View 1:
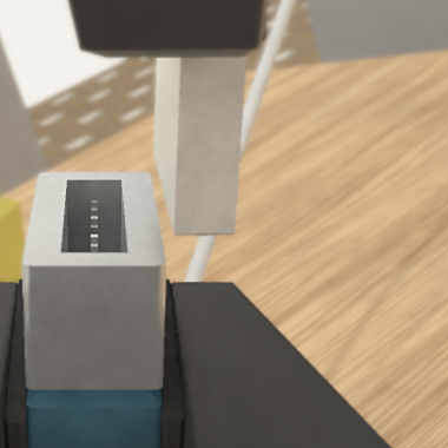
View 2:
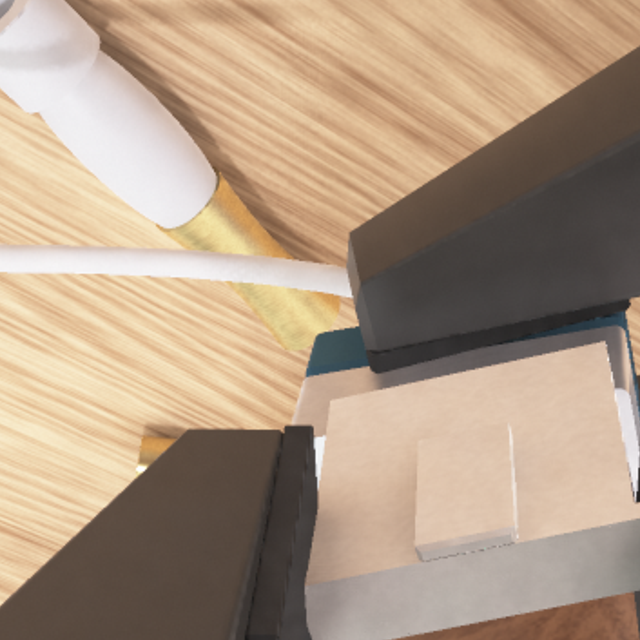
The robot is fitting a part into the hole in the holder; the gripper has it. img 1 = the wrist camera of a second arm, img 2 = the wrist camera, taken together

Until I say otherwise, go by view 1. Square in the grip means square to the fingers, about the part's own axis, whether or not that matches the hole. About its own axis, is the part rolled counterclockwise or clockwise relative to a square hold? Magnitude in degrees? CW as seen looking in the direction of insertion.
counterclockwise, 13.5 degrees
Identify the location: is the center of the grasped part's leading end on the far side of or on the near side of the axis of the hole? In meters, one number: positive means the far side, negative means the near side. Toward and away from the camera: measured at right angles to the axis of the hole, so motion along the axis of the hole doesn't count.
-0.0023
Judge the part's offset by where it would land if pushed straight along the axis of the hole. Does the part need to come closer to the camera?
No.
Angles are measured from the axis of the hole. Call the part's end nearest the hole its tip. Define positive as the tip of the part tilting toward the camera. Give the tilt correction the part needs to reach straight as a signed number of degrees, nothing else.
3.2
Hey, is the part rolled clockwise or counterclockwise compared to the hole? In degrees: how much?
counterclockwise, 1.5 degrees
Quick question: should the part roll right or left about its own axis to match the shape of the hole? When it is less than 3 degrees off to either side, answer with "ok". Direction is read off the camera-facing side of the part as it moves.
ok
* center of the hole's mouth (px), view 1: (94, 212)
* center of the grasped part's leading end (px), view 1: (189, 191)
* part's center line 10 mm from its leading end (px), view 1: (194, 92)
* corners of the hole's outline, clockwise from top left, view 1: (66, 180), (121, 180), (128, 252), (60, 252)
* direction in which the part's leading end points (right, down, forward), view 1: [0.00, 0.89, 0.46]
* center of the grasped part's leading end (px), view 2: (473, 397)
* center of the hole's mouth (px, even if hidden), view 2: (467, 477)
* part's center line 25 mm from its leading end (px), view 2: (477, 557)
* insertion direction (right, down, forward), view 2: [0.04, -0.56, 0.83]
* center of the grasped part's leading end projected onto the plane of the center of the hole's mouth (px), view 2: (475, 380)
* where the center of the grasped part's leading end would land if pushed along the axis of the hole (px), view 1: (188, 220)
